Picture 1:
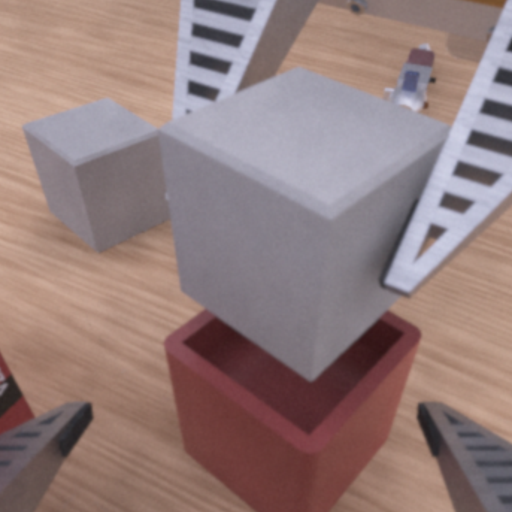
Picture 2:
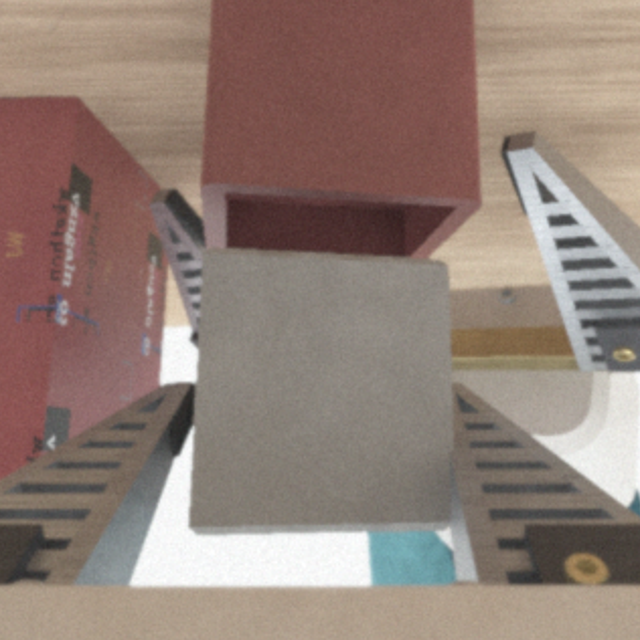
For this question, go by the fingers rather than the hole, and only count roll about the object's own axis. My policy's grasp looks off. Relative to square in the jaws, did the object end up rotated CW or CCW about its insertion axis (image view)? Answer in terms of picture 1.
CW
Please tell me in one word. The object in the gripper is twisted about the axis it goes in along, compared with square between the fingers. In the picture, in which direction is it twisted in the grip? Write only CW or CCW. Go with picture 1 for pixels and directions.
CW
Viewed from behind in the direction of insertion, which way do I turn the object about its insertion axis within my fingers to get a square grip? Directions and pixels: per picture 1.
Anticlockwise
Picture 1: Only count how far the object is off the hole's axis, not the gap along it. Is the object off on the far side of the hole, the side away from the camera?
Yes
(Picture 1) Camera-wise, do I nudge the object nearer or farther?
nearer
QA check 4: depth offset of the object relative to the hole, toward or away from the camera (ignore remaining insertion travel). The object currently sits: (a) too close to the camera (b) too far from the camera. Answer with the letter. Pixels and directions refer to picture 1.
b
